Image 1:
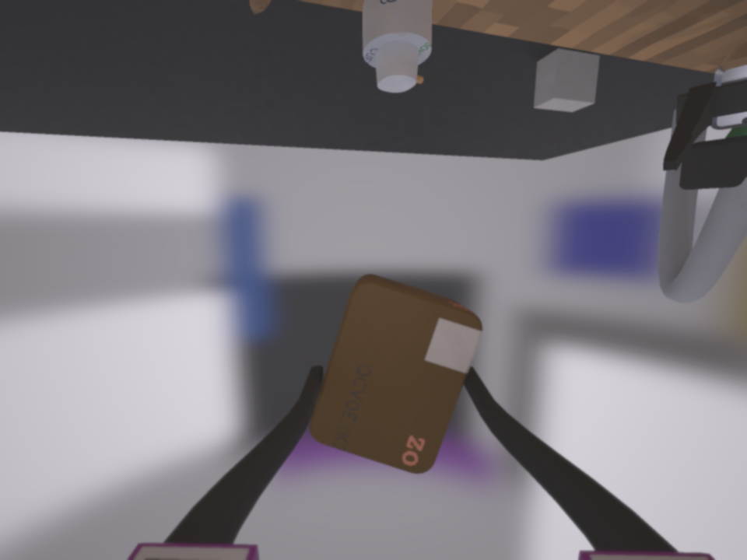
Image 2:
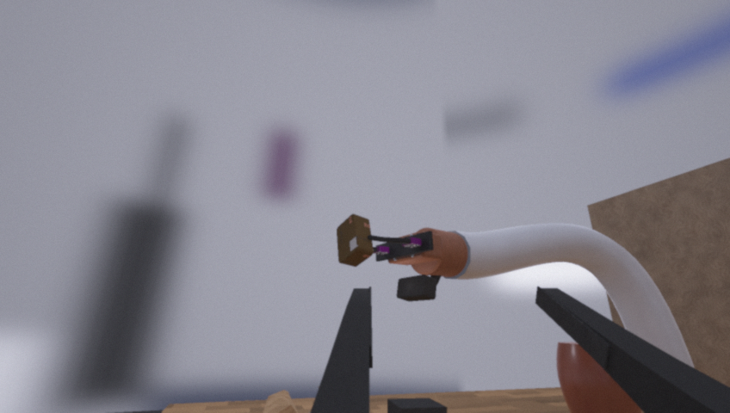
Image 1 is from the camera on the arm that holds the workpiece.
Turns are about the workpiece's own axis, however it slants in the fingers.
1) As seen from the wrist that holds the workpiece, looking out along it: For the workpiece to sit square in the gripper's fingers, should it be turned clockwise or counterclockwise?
Counterclockwise

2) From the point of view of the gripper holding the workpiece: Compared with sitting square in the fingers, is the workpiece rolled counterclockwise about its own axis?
No

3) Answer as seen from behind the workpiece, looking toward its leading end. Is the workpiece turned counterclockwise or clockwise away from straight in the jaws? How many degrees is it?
Clockwise, 18 deg

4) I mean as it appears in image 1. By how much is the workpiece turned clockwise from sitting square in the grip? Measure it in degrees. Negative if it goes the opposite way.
18

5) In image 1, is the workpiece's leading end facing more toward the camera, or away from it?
Away
